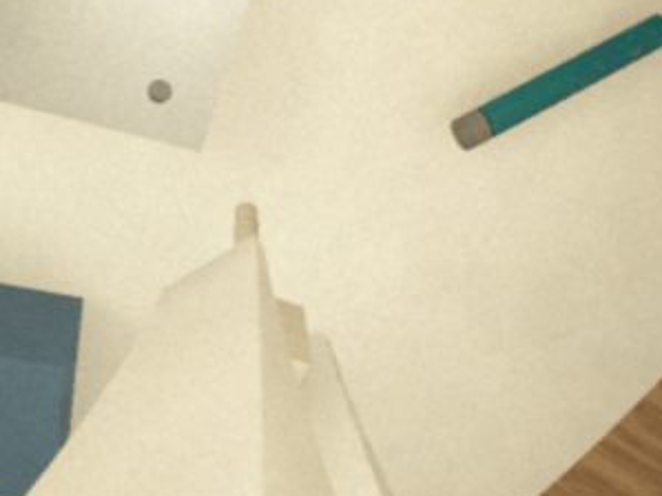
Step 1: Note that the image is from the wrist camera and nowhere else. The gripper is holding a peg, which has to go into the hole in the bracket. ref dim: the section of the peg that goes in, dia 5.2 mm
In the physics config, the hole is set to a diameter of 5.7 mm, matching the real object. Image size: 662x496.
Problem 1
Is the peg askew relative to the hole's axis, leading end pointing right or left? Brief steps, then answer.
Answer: Leading end at (246, 213)
10 mm back along its center line: (246, 231)
If it were straight, that would be at (249, 233)
The difference has a component of 3.3 px left
At about 4.84 px/mm, that's 3.3 / 4.84 = 0.7 mm
Its back end leans asin(0.7 / 10) = 4° that way, so its leading end points right
Final answer: right

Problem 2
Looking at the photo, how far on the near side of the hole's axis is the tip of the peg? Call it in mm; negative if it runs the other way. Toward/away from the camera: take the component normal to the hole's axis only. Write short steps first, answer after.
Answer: Leading end at (246, 213), hole at (159, 91)
Gap along the axis ≈ 27.1 mm
Pushed straight in, it lands at (239, 168)
Its miss has a component of 77.6 px to the far side
Scale that way ≈ 3.8 px/mm
Offset = 77.6 / 3.8 = 20.4 mm
Final answer: -20.4

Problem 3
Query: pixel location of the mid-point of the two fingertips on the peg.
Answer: (249, 312)

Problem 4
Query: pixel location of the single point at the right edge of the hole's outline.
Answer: (171, 91)

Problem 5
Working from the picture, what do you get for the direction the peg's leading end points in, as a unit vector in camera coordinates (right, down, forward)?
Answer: [0.00, -0.40, 0.92]
